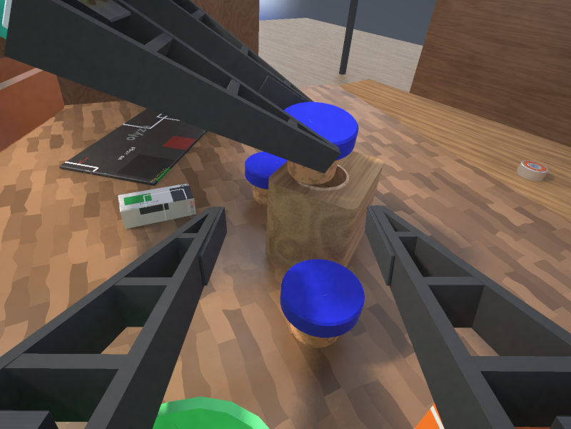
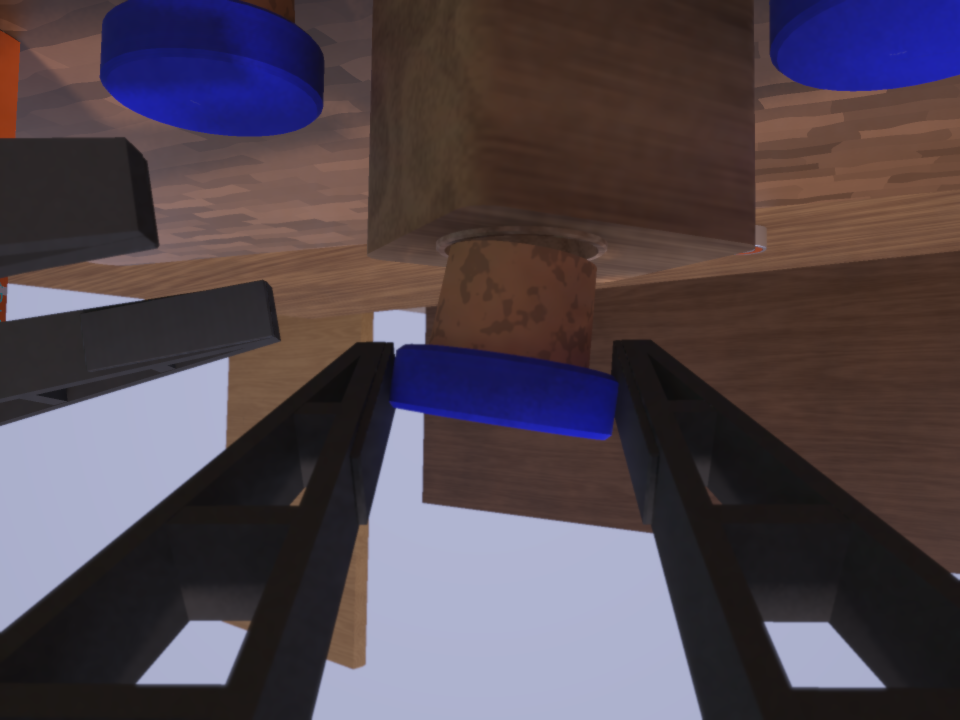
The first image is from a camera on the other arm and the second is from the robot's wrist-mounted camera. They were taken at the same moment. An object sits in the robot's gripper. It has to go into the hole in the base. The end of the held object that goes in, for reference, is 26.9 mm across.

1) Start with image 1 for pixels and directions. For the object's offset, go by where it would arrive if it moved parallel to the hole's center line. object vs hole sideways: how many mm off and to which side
5.4 mm, left
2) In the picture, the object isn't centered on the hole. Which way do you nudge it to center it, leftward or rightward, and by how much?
Rightward, 5.4 mm
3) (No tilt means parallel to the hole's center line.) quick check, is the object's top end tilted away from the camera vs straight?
no
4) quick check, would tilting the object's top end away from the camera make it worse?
no
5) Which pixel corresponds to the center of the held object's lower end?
(311, 168)
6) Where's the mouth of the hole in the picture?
(320, 173)
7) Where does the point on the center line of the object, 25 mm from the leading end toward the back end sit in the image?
(317, 126)
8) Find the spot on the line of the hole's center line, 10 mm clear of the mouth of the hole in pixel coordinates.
(323, 156)
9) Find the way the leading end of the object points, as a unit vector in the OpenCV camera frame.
[-0.07, 0.69, 0.72]
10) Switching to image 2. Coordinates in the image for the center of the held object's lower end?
(523, 259)
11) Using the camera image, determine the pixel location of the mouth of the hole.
(521, 252)
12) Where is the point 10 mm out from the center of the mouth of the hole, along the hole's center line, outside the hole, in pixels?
(520, 308)
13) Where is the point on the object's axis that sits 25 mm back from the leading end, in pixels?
(501, 405)
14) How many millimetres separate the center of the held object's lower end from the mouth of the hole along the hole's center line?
2.4 mm
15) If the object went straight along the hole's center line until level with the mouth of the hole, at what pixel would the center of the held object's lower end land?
(523, 246)
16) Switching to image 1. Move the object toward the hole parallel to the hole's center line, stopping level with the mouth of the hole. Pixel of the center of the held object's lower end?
(310, 172)
